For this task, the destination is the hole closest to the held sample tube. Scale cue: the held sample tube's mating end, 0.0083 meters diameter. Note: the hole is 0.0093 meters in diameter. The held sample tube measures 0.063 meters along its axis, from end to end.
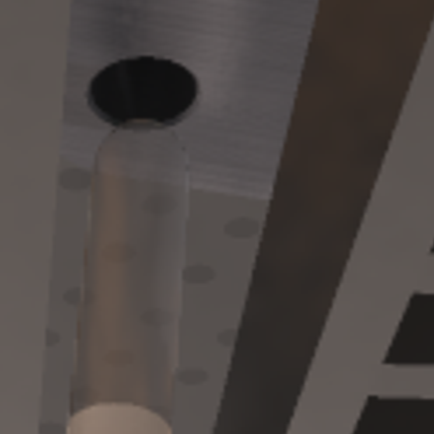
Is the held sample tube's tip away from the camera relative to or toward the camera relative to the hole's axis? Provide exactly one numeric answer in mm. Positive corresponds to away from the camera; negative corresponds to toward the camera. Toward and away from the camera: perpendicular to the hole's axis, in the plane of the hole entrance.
1.4
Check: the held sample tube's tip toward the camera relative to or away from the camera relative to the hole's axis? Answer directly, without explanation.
away
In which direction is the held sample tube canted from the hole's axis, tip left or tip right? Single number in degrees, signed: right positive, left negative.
3
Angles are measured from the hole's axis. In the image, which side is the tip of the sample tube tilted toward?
Right
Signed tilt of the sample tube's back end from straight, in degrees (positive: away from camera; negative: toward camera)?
-5°
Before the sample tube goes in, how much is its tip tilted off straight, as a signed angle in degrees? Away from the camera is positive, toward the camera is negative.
+5°
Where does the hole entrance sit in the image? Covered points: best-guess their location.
[144, 94]
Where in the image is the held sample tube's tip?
[144, 132]
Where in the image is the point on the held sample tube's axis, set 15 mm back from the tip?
[132, 271]
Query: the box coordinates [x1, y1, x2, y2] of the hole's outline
[91, 59, 197, 127]
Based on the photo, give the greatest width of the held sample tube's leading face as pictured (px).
44
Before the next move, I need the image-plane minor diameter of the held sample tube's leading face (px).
30
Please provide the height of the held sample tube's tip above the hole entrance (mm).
3.0
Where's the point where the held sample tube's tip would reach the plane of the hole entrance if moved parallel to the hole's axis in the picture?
[144, 104]
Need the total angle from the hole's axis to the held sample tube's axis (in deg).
6
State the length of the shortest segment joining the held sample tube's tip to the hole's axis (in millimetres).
1.4
